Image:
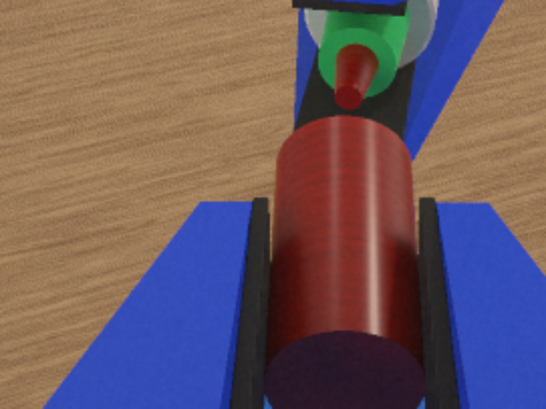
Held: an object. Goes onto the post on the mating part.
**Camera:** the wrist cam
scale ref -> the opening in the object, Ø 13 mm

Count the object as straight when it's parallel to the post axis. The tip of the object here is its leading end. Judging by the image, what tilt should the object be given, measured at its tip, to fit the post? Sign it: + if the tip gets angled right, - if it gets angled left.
10°
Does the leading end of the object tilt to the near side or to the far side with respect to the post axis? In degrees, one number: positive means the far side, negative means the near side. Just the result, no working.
-8
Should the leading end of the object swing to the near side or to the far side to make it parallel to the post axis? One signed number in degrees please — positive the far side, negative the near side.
8
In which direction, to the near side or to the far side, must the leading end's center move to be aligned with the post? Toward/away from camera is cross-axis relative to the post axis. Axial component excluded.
Near side
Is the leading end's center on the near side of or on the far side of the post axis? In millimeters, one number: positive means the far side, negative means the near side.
1.6
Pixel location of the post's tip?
(348, 97)
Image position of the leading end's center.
(343, 166)
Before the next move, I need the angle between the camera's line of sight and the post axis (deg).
32°
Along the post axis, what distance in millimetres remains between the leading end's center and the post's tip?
12.1 mm
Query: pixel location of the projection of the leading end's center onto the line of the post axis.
(334, 151)
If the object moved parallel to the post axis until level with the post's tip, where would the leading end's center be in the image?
(357, 111)
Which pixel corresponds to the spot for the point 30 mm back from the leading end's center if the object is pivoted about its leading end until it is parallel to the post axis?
(301, 341)
